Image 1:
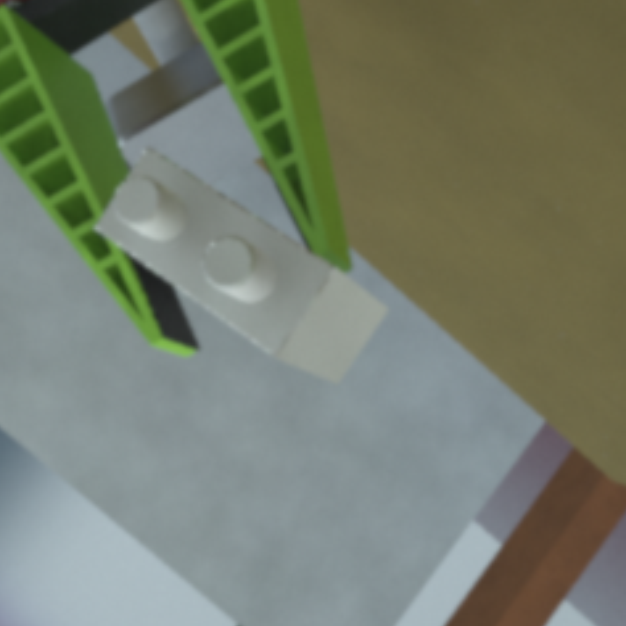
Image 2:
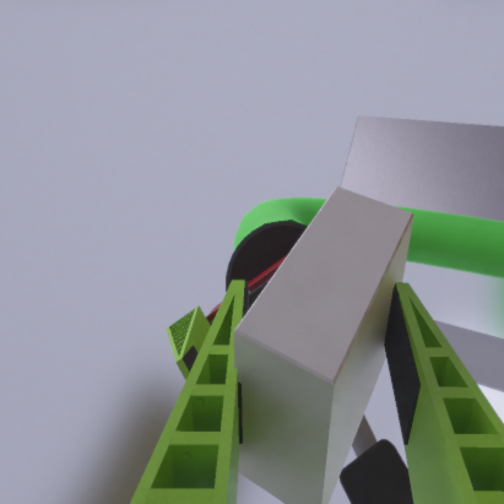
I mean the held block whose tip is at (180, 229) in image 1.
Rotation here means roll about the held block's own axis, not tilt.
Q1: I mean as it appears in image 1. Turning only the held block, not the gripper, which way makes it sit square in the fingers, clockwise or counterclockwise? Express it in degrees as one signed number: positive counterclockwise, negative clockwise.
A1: -29
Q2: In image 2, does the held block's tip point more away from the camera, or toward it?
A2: away
